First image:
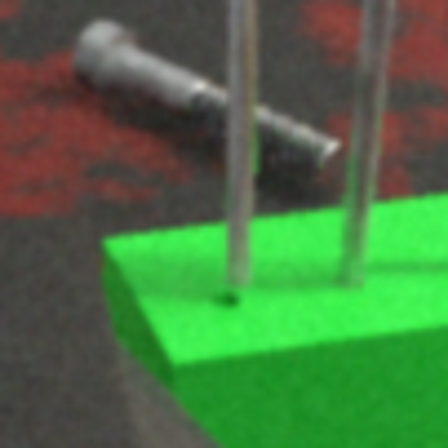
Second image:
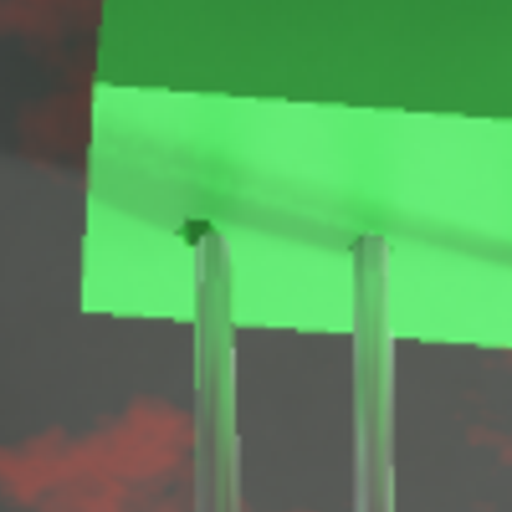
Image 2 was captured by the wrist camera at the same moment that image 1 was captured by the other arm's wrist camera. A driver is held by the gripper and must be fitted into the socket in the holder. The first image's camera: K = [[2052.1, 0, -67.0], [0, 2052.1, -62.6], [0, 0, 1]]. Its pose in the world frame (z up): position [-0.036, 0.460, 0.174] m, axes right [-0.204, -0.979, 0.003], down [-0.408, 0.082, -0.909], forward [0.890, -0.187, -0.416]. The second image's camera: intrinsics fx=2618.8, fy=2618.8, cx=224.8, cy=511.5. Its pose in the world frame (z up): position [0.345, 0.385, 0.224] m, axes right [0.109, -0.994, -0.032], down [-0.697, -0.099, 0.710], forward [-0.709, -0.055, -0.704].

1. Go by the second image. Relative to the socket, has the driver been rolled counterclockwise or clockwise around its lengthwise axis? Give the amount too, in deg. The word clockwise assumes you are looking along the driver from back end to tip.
Hard to tell from this view: probably between 22° clockwise and 21° counterclockwise. I'd look again from closer, or from another side.

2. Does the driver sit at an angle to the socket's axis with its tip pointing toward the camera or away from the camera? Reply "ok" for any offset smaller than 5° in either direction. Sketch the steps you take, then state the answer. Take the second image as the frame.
If it were straight, the driver would be seen about 40° from end-on
It's seen about 29° from end-on
Its back end leans 40 - 29 = 11° toward the camera, so its tip points away from the camera
Answer: Away

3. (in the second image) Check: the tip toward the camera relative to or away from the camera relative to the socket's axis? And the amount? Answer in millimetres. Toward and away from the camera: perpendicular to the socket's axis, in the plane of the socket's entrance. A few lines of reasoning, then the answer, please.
The second image: tip at (213, 246), socket at (197, 234)
The first image: tip at (237, 283), socket at (225, 299)
Let g be the gap along the axis, d the offset away from the second image's camera, and s the offset to the right in the second image
s ≈ 1.6 mm
In the second image it looks 1.1 mm out along the axis: 0.63 g + 0.77 d = 1.1
In the first image it looks 2.3 mm out along the axis: 0.83 g - 0.51 d + 0.24 s = 2.3
Solving: g = 2.1 mm, d = -0.3 mm
Answer: 0.3 mm toward
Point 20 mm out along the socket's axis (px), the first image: (235, 168)
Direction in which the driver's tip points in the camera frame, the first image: [0.01, 0.97, 0.23]
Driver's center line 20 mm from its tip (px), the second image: (214, 348)
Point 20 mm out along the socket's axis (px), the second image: (189, 367)
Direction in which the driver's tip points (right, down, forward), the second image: [-0.01, -0.56, 0.83]
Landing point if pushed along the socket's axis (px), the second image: (213, 232)
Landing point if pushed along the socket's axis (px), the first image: (236, 296)
